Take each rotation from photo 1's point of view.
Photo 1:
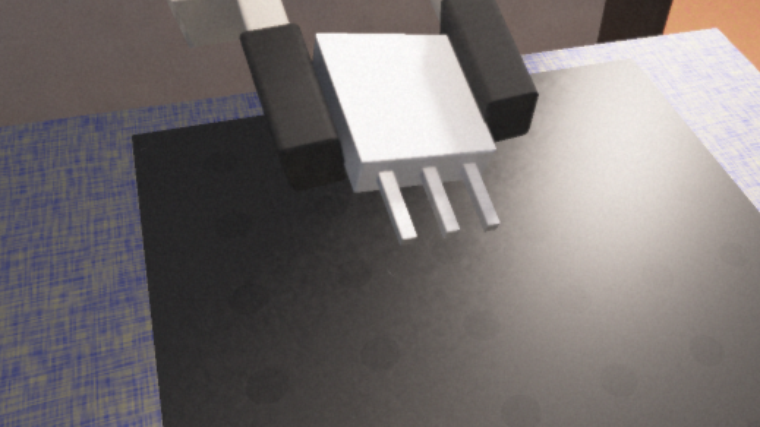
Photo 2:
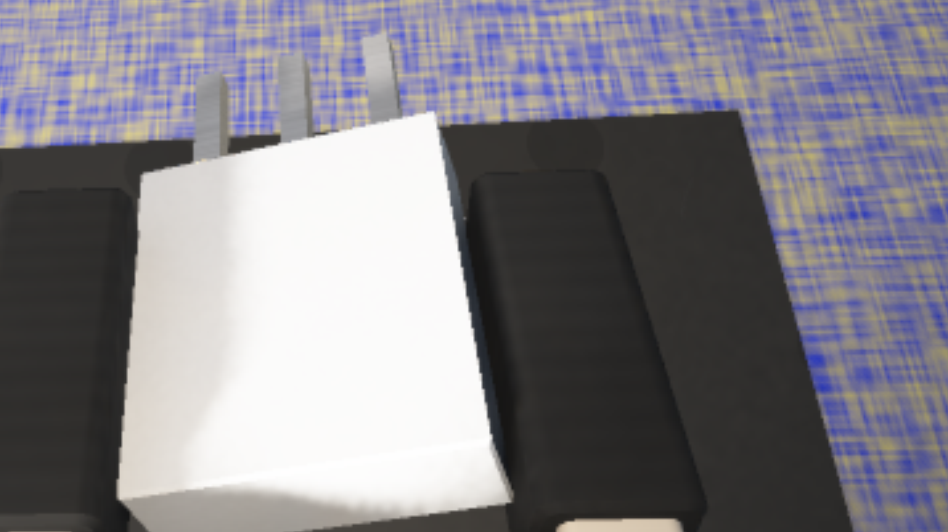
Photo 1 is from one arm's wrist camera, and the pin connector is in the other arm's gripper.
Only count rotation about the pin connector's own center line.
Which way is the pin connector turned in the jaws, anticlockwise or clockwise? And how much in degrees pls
15° clockwise
